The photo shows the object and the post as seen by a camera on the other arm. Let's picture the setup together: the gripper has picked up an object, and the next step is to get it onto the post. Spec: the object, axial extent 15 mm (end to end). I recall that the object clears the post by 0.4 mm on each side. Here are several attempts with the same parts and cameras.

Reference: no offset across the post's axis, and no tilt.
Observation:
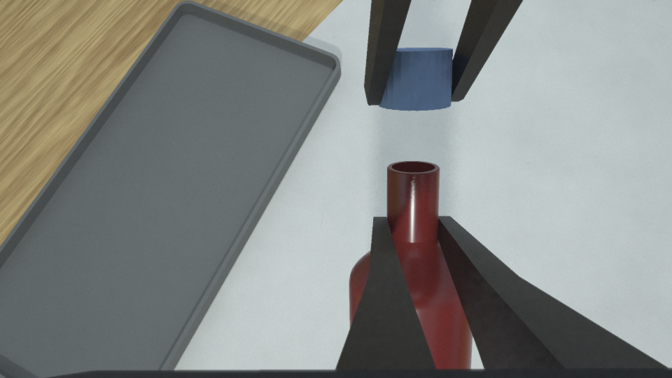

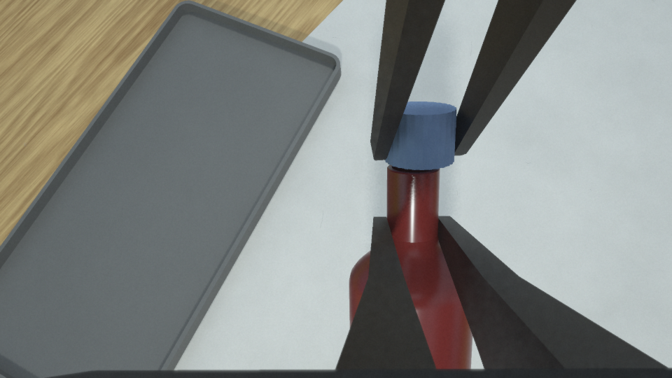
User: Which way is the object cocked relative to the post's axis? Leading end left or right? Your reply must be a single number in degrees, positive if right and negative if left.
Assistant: 0

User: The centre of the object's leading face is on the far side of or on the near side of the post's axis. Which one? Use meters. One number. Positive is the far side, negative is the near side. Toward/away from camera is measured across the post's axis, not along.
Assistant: 0.002
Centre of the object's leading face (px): (419, 159)
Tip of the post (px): (413, 166)
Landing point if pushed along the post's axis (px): (418, 165)

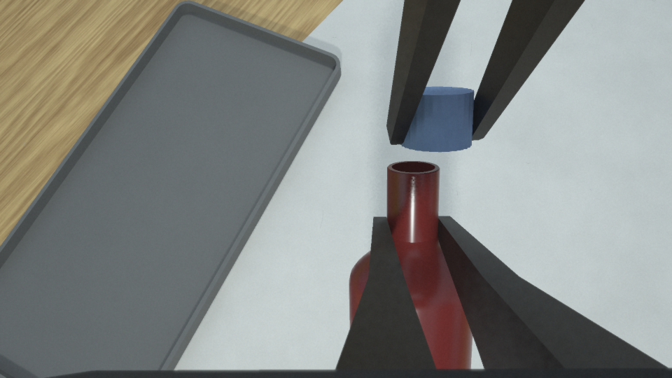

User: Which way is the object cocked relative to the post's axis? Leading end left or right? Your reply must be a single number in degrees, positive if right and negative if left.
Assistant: 0

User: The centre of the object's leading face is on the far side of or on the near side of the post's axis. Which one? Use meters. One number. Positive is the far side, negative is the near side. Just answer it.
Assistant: 0.001
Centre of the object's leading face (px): (435, 144)
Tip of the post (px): (413, 166)
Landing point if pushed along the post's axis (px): (435, 166)
